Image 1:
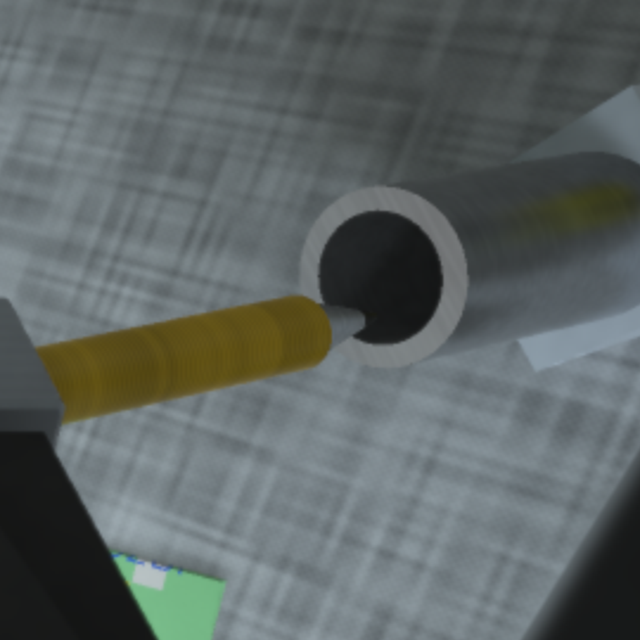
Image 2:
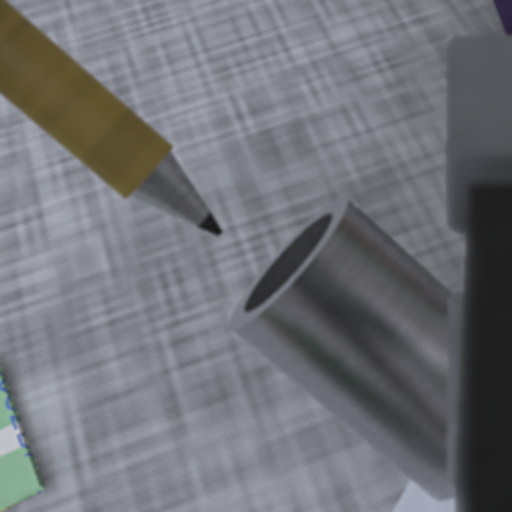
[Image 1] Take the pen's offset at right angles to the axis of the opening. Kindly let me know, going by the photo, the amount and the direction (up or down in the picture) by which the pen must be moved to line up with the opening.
Up, 3.8 mm
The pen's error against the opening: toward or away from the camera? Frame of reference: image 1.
Toward
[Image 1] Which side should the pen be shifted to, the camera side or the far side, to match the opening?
The far side, 6.0 mm.
